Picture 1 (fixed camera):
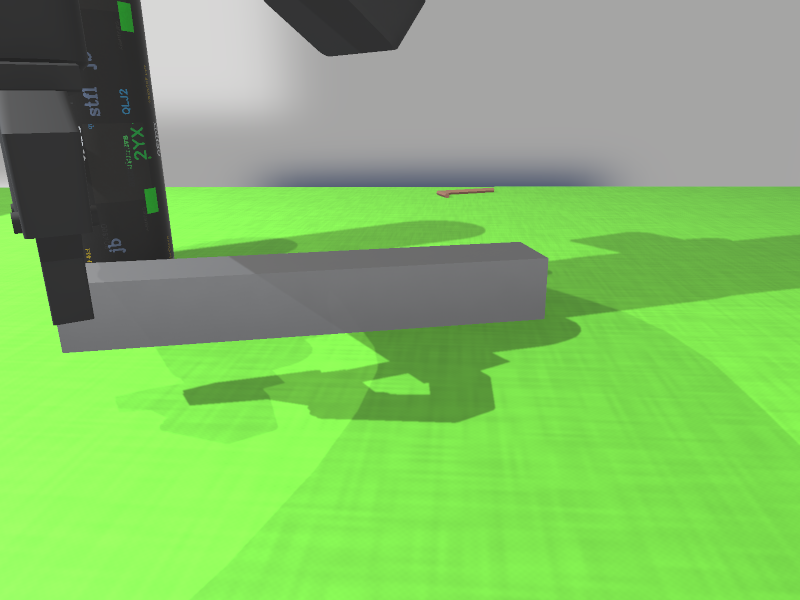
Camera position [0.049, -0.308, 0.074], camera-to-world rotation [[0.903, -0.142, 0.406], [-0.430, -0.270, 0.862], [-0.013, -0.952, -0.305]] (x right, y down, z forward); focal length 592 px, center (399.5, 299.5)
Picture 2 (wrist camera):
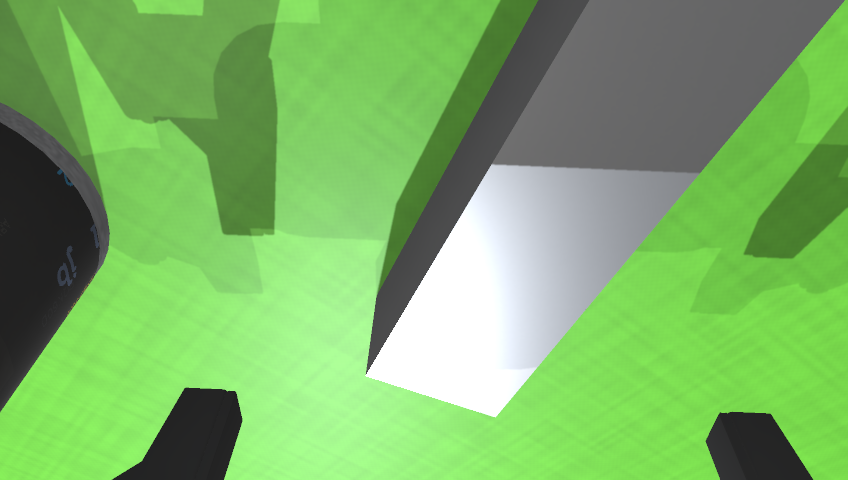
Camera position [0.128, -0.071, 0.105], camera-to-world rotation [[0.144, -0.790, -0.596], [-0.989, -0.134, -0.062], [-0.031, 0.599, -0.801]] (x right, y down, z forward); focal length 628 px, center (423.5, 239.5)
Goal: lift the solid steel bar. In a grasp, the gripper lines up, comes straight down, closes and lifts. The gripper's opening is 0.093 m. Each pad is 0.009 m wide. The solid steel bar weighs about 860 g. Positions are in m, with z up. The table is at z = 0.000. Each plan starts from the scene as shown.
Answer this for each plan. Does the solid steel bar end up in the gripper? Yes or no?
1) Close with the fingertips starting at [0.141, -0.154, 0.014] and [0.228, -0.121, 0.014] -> No
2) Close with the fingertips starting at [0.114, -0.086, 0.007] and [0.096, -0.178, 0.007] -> Yes
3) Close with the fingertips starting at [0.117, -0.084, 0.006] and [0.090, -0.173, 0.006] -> Yes
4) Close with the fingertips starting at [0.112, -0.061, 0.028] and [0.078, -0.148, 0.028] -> No
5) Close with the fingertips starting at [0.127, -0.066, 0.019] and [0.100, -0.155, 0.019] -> Yes
